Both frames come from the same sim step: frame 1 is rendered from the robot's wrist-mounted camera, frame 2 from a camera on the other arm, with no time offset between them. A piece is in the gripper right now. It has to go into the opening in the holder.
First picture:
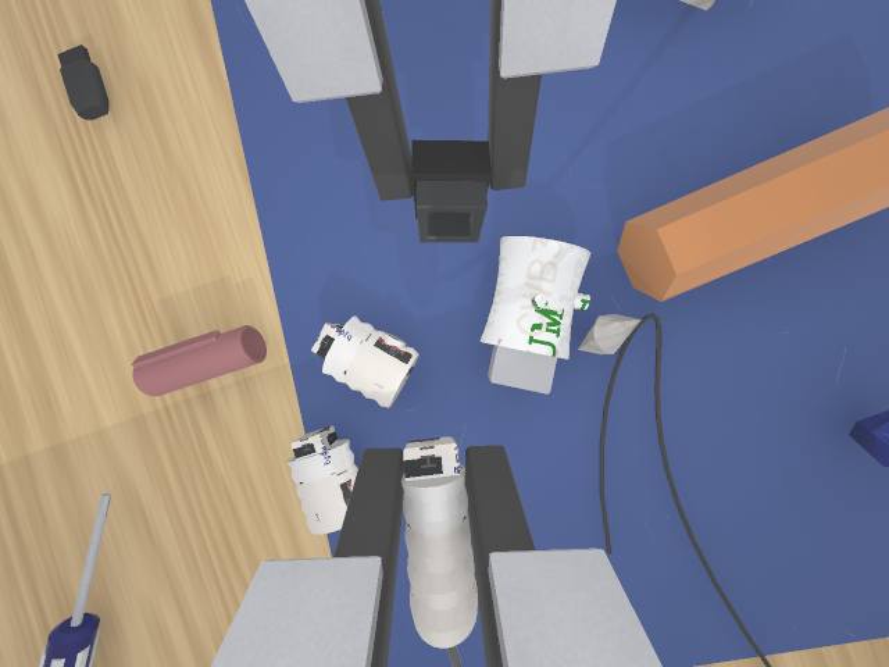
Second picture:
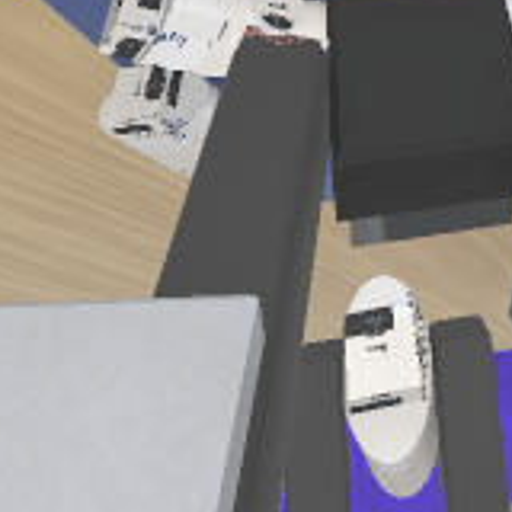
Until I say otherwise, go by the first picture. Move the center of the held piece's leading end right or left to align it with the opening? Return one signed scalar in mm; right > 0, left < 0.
7.2
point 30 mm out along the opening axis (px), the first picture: (452, 311)

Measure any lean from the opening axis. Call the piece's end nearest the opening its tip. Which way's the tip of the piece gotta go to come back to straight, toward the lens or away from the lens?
Away

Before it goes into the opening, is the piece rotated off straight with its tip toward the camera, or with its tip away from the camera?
It's rotated with its tip toward the camera.
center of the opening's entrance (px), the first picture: (450, 226)
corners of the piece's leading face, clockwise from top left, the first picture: (408, 441), (452, 436), (455, 443), (404, 448)
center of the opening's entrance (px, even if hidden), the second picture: (423, 158)
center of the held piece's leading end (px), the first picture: (430, 442)
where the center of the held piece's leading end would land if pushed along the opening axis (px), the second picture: (373, 153)
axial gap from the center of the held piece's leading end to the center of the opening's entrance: 69.8 mm
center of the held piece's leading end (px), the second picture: (381, 349)
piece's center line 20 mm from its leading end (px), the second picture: (390, 379)

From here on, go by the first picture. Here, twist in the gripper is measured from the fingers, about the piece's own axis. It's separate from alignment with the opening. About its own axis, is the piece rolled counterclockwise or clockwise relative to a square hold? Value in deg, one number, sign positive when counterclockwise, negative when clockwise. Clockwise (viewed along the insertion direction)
0

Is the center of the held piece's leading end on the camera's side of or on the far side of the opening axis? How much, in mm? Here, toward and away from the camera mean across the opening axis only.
1.6 mm to the far side
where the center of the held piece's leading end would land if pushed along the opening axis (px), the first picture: (429, 229)
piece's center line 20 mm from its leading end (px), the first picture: (436, 513)

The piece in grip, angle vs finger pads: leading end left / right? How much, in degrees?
5 degrees left
